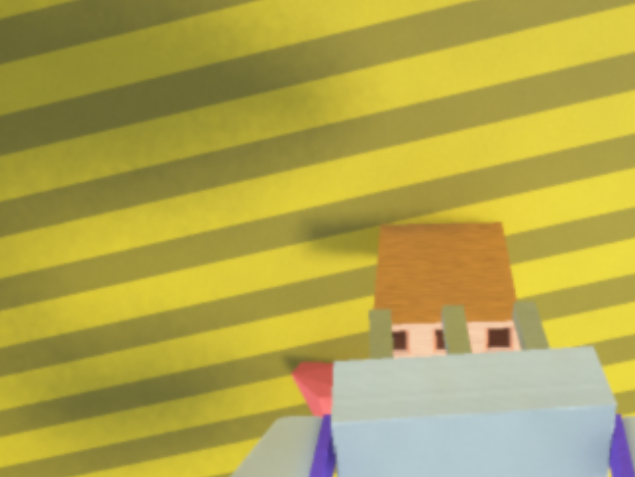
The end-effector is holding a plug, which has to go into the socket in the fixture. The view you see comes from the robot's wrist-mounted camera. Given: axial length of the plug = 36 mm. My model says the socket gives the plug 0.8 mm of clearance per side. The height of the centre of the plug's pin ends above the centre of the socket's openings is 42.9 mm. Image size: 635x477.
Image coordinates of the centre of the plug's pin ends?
[452, 314]

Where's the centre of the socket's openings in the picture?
[447, 341]

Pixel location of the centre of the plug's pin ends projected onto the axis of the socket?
[453, 464]

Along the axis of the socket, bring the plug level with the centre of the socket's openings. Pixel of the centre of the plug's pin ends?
[445, 208]

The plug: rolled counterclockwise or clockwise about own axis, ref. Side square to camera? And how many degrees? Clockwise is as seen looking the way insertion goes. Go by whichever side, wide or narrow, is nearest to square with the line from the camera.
Clockwise, 8 degrees

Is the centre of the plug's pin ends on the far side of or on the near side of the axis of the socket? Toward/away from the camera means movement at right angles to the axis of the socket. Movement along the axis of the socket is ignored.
Near side

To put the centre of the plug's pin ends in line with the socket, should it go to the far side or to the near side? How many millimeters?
Far side, 33.0 mm

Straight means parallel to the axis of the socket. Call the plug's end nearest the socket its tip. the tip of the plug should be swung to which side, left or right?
right

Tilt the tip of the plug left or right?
Right
